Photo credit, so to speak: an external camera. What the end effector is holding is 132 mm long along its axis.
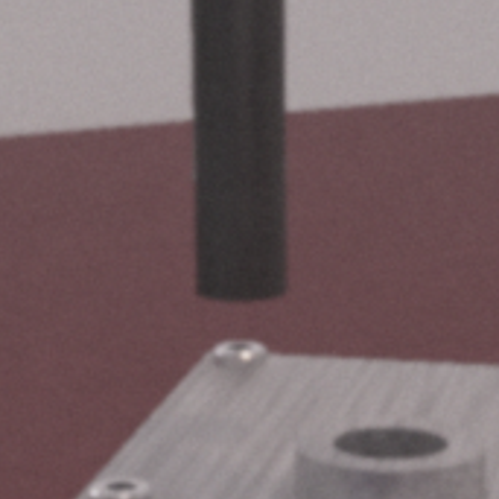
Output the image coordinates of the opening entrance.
(390, 443)
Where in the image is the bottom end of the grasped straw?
(241, 291)
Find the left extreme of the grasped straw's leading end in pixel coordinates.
(195, 292)
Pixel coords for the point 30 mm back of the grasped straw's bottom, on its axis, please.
(237, 31)
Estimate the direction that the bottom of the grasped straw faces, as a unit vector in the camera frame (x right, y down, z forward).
[0.01, 0.96, 0.27]
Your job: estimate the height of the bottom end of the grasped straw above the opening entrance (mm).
11.3 mm
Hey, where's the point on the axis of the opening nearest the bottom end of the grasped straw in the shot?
(391, 341)
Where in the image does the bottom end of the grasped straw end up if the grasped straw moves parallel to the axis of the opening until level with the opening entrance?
(241, 386)
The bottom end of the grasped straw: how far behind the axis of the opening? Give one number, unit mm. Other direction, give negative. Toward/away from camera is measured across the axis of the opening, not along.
23.3
